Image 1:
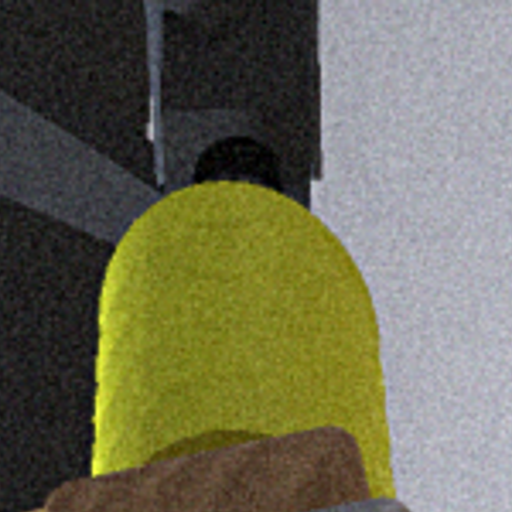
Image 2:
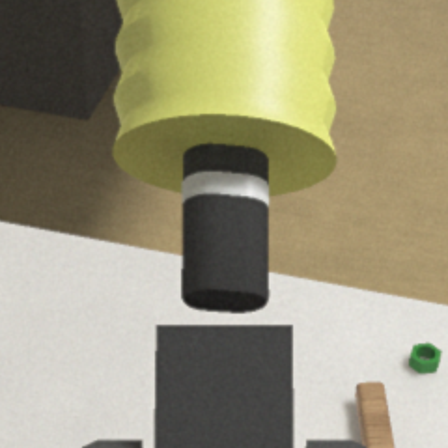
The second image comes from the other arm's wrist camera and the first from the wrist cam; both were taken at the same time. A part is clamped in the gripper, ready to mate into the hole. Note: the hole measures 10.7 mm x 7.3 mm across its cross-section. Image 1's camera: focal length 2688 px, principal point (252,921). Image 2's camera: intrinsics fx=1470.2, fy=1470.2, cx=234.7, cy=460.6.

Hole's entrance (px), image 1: (238,196)
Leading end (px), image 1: (238,227)
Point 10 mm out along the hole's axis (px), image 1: (240,255)
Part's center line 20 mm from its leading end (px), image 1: (241,353)
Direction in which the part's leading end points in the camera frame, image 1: [-0.02, -0.67, 0.74]
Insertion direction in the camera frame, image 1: [-0.02, -0.67, 0.74]
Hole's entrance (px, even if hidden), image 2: (224,344)
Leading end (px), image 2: (225,301)
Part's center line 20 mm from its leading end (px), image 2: (225,148)
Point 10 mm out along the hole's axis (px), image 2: (224,264)
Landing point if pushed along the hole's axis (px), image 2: (225,343)
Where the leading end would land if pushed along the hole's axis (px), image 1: (237,196)

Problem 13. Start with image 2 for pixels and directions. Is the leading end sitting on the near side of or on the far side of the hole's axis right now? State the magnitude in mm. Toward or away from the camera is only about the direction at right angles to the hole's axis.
0.1 mm to the near side

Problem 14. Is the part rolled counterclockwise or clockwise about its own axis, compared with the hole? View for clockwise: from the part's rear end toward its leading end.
Counterclockwise

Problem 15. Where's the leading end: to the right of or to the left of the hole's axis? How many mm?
0.1 mm right

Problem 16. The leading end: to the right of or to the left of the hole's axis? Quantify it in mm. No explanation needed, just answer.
0.1 mm right
